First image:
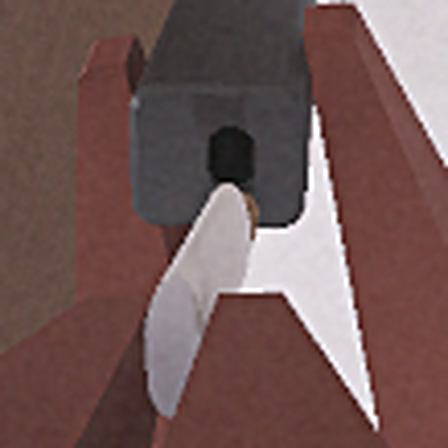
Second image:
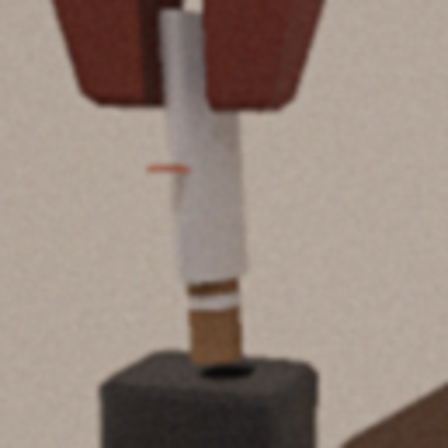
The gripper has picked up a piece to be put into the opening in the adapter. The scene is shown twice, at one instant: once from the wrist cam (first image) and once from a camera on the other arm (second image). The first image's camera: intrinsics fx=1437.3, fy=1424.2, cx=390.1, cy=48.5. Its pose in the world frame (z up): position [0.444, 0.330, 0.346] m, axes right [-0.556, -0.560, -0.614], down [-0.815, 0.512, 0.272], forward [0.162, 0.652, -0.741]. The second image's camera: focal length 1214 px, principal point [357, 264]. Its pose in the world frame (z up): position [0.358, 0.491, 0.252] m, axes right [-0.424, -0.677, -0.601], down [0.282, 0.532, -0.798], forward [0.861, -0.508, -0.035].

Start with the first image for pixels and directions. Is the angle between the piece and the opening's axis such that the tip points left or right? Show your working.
Tip at [238, 218]
30 mm back along its center line: [177, 340]
If it were straight, that would be at [211, 366]
The difference has a component of 38.5 px left
At about 11.73 px/mm, that's 38.5 / 11.73 = 3.3 mm
Its rear end leans asin(3.3 / 30) = 6° that way, so its tip points right
Answer: right

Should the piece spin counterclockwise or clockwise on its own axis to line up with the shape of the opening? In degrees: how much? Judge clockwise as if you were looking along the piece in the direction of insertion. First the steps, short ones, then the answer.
Across its tip, its midline runs from [218, 216] to [258, 220]
Matched to the opening, that would run from [218, 217] to [258, 220]
So it's rolled about 2° clockwise
Answer: 2 deg counterclockwise

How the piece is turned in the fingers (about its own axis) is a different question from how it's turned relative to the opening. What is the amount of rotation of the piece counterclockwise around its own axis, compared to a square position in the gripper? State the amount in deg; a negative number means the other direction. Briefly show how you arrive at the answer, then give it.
Across its tip, its midline runs from [218, 216] to [258, 220]
Square in the fingers, that would run from [218, 218] to [258, 219]
So it's rolled about 5° clockwise
Answer: -5

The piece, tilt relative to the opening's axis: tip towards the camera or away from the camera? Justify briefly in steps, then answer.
Tip at [238, 218]
30 mm back along its center line: [177, 340]
If it were straight, that would be at [211, 366]
The difference has a component of 18.2 px towards the camera
At about 10.2 px/mm, that's 18.2 / 10.2 = 1.8 mm
Its rear end leans asin(1.8 / 30) = 3° that way, so its tip points away from the camera
Answer: away

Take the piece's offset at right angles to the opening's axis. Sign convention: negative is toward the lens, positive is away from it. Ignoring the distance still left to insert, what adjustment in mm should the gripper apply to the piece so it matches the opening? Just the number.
-5.6

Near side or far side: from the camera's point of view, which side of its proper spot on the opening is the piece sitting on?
Far side

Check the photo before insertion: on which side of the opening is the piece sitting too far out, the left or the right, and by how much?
The right, 2.0 mm

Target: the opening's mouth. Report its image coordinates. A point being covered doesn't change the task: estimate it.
[231, 158]

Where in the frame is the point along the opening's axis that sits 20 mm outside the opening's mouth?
[213, 241]

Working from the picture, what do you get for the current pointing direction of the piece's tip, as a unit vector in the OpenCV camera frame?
[0.07, -0.23, 0.97]

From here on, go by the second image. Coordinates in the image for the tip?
[217, 359]

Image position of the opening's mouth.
[226, 371]

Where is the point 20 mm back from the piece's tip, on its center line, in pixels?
[205, 143]

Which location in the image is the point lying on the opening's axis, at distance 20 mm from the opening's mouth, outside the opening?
[230, 167]

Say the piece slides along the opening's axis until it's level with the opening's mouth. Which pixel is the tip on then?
[217, 386]

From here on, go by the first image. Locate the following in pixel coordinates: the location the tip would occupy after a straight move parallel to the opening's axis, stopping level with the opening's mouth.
[240, 208]

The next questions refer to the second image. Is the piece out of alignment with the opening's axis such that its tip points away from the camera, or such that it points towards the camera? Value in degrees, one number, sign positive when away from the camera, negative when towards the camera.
-6

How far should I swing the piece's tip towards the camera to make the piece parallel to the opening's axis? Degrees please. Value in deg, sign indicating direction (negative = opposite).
-6
